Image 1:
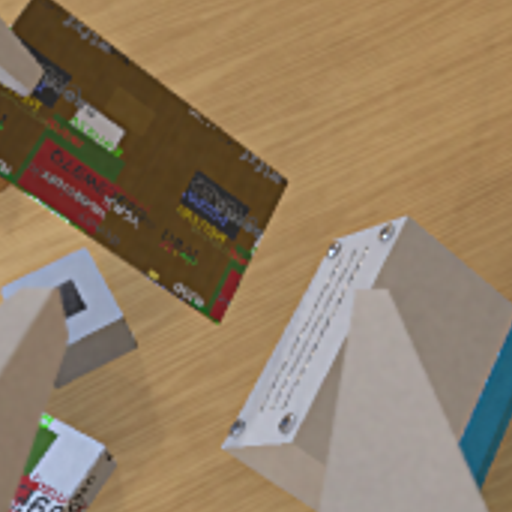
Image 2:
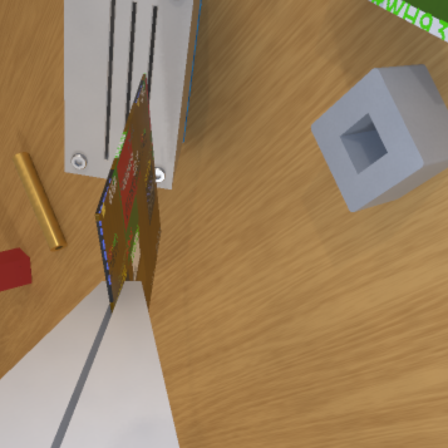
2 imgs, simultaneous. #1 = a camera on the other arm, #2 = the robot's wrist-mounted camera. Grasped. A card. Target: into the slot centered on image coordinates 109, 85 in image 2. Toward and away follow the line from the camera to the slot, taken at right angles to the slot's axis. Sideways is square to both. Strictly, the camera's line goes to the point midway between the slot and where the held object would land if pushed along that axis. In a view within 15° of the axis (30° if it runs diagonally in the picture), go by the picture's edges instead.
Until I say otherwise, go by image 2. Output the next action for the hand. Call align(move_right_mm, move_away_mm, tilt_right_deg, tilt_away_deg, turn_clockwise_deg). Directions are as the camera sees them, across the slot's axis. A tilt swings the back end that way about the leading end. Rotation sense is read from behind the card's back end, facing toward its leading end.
align(-21.9, -6.7, -2, 1, 10)

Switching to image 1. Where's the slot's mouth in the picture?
[326, 324]

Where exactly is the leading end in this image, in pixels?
[255, 250]

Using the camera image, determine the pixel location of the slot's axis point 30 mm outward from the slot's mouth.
[242, 260]

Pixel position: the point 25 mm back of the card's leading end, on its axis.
[183, 198]

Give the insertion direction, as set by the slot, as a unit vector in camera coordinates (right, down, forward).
[0.70, 0.56, 0.45]

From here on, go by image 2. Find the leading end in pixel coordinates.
[152, 158]

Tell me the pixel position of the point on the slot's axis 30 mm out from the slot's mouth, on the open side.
[90, 118]

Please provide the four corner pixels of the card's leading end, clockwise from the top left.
[143, 78], [146, 78], [160, 227], [158, 227]

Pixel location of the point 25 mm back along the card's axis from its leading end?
[145, 194]

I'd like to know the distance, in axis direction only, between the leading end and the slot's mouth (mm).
22.0

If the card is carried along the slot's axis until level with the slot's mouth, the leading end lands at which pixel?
[161, 132]

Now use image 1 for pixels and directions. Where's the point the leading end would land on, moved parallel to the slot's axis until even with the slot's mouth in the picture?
[313, 294]

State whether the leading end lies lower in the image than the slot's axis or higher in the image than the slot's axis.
higher

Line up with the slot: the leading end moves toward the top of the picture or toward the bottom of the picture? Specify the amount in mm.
4.4 mm down

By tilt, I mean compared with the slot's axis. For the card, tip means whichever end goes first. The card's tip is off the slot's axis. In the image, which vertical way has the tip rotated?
Up
